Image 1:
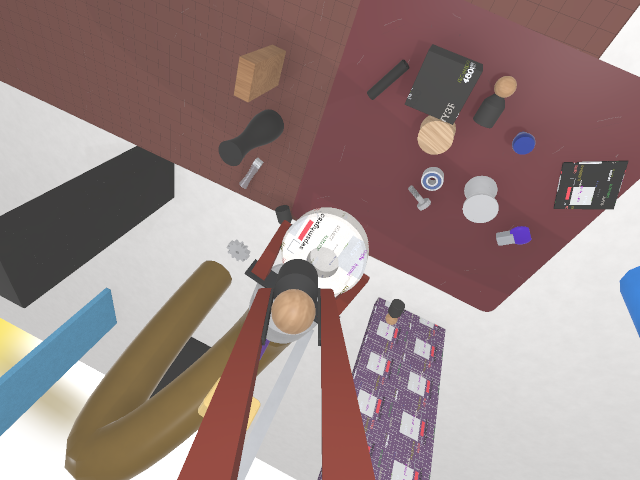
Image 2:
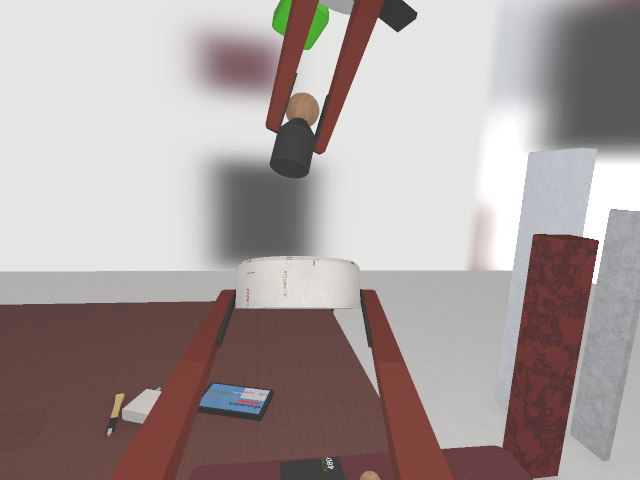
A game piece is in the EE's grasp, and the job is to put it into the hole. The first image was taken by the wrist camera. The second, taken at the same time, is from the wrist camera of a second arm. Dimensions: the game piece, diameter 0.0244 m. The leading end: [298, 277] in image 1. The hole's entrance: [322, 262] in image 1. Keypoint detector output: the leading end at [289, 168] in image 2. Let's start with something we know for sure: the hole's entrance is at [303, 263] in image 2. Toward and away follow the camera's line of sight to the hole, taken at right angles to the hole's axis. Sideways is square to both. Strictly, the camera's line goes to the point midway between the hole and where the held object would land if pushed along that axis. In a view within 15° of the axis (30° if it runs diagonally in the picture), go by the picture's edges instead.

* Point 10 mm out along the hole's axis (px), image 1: [319, 267]
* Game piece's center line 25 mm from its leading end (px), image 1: [295, 295]
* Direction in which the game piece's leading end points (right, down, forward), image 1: [0.00, -0.29, 0.96]
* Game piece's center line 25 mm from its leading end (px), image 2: [297, 133]
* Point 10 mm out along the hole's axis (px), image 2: [303, 245]
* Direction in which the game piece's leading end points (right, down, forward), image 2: [-0.18, 0.94, -0.30]
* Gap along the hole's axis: 59 mm
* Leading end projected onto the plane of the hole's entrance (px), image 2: [287, 265]
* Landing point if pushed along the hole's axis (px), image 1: [317, 247]
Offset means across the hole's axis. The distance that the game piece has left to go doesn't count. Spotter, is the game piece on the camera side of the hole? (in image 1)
Yes
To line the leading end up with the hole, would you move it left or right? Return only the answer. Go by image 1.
Right
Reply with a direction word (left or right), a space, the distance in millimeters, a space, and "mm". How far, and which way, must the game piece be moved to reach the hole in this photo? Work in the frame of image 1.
right 9 mm
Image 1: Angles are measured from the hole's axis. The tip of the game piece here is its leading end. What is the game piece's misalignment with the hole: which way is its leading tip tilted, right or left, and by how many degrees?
Left, 10 degrees
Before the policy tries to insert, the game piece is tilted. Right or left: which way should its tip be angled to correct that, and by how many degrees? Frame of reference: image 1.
Right, 10 degrees
